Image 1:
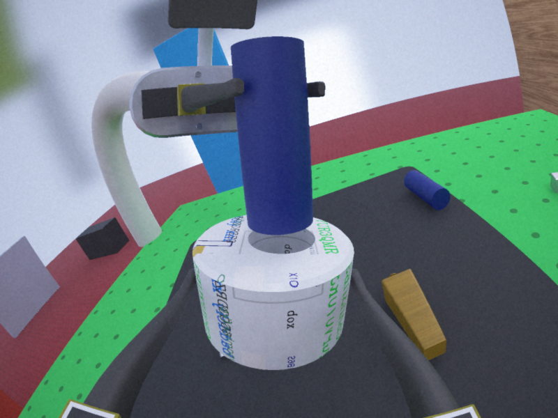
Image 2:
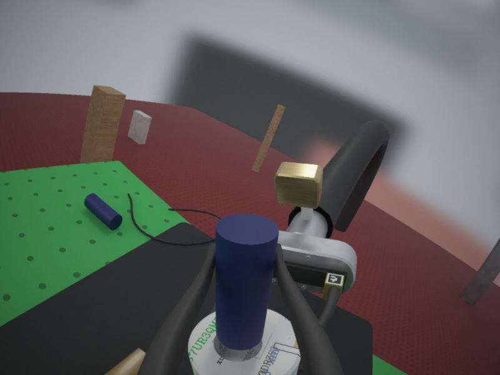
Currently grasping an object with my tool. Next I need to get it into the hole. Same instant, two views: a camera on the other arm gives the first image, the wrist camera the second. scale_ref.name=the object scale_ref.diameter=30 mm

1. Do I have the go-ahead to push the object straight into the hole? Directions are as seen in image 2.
No. Tilt the object's tail end 4° to the left, pivoting on its tip. Shift the object 1.4 mm to the left and 1.5 mm toward the viewer. Then guide it straight in.

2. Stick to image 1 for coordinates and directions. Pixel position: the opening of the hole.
[281, 237]

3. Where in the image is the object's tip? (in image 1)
[280, 220]

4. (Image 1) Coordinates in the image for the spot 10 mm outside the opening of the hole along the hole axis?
[281, 218]

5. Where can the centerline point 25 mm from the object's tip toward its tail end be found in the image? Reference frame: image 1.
[276, 166]

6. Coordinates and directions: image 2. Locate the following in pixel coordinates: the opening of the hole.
[237, 342]

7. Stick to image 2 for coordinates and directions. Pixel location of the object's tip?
[239, 331]

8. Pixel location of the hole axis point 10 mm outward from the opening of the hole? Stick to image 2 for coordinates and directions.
[237, 333]

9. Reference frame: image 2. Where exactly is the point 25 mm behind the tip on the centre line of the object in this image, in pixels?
[241, 305]

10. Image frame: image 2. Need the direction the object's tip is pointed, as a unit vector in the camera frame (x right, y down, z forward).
[-0.07, 0.94, 0.34]

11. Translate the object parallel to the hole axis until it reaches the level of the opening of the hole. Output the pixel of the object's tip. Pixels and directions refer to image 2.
[239, 340]

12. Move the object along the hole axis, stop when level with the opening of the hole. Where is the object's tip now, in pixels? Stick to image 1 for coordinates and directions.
[280, 239]

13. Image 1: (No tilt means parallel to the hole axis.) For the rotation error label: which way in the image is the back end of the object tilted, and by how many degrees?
Left, 4°

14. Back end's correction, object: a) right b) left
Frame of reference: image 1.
a
